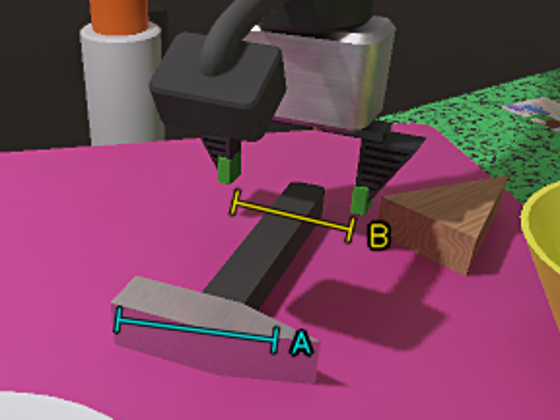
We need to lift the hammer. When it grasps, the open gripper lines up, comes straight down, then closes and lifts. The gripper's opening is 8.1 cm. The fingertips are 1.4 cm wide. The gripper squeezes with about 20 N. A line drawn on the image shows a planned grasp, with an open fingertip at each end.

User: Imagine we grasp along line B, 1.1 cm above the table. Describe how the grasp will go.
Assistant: It swings in the fingers, since they grip too far from its center of mass.
